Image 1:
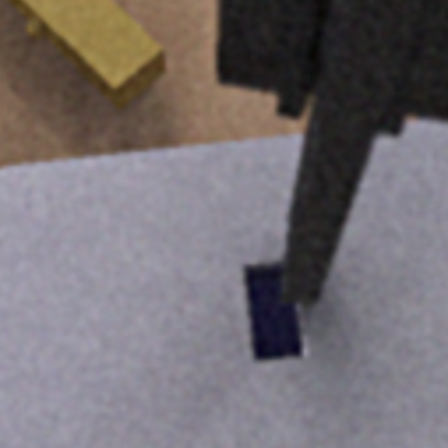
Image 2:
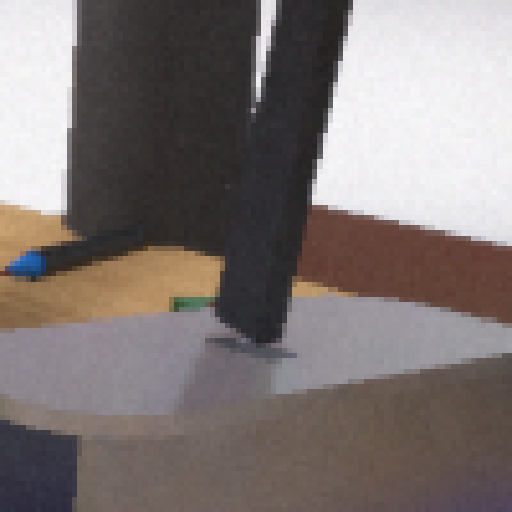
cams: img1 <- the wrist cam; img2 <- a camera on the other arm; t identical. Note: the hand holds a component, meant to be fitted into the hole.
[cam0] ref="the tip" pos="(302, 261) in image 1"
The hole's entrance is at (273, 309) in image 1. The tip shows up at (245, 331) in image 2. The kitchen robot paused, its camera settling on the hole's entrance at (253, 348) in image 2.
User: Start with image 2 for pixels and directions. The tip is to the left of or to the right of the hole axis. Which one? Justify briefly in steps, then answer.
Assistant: Tip at (245, 331), hole at (253, 348)
Gap along the axis ≈ 0.8 mm
Pushed straight in, it lands at (245, 337)
Its miss has a component of 8.6 px to the left
Scale that way ≈ 8.47 px/mm
Offset = 8.6 / 8.47 = 1.0 mm
=> Left
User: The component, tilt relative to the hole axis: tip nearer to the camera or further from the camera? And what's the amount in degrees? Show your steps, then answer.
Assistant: If it were straight, the component would be seen about 78° from end-on
It's seen about 74° from end-on
Its top leans 78 - 74 = 4° nearer to the camera, so its tip points further from the camera
=> Further, 4 deg
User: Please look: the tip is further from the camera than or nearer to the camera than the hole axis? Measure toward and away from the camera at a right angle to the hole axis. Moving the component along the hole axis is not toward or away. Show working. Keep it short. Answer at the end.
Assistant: Image 2: tip at (245, 331), hole at (253, 348)
Image 1: tip at (302, 261), hole at (273, 309)
Let g be the gap along the axis, d the offset away from image 2's camera, and s the offset to the right in image 2
s ≈ -1.0 mm
In image 2 it looks 2.0 mm out along the axis: 0.98 g + 0.22 d = 2.0
In image 1 it looks 3.0 mm across the axis (right is positive): 0.65 d + 0.76 s = 3.0
Solving: g = 0.7 mm, d = 5.8 mm
=> Further
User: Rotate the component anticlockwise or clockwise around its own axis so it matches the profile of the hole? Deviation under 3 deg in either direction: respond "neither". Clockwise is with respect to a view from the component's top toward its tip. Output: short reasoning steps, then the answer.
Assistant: Across its tip, its midline runs from (236, 331) to (255, 331)
Matched to the hole, that would run from (237, 331) to (253, 330)
So it's rolled about 11° clockwise
=> Anticlockwise
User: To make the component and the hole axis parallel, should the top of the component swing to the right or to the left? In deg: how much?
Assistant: Left, 7 deg
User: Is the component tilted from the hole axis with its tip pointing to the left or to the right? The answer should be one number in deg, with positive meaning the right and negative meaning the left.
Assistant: -7
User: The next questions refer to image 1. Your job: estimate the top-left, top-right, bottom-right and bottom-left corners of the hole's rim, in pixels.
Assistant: (243, 264), (292, 259), (304, 356), (254, 361)
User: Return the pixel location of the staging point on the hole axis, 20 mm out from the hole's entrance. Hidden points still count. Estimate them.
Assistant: (272, 234)
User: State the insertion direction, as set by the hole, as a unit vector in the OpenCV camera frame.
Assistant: [0.09, 0.34, 0.94]
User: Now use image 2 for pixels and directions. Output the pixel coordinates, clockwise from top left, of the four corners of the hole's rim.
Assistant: (205, 341), (236, 336), (301, 355), (271, 360)
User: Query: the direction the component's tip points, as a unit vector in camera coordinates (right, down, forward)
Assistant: [-0.19, 0.96, 0.19]
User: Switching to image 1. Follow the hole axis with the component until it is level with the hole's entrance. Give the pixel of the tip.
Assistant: (302, 264)
